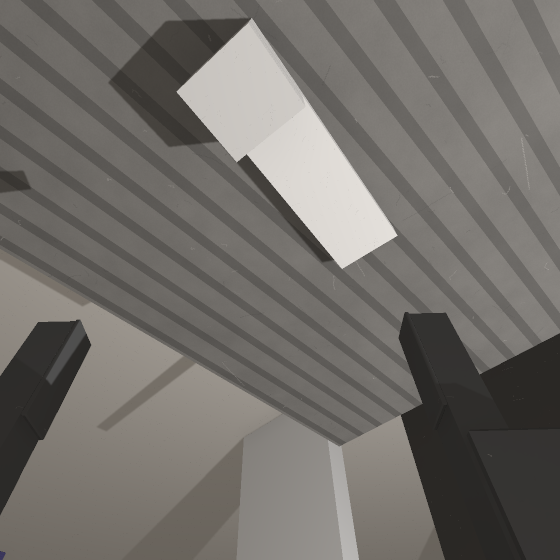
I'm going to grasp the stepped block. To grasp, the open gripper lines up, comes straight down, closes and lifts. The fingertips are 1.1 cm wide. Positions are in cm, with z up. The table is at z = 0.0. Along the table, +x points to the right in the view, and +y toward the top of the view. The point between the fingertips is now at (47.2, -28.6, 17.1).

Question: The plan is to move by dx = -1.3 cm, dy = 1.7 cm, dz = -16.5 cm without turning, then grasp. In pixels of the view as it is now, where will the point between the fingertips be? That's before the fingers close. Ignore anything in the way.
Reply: (235, 120)

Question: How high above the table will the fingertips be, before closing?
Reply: 0.6 cm

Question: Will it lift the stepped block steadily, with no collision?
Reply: No

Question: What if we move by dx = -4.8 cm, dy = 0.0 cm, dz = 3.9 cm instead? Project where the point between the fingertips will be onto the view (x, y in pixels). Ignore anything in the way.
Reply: (7, 459)

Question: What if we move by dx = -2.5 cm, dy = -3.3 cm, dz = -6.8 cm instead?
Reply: (204, 280)

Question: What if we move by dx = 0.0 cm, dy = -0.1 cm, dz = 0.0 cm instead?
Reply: (244, 330)

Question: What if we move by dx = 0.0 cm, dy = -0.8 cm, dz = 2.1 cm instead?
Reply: (241, 407)

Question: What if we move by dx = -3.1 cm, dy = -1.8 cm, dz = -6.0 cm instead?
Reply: (185, 264)

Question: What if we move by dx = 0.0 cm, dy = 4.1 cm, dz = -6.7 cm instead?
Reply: (247, 122)

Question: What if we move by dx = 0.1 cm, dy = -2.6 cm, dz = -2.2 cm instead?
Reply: (253, 337)

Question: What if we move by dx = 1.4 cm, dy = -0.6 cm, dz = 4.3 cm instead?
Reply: (299, 485)
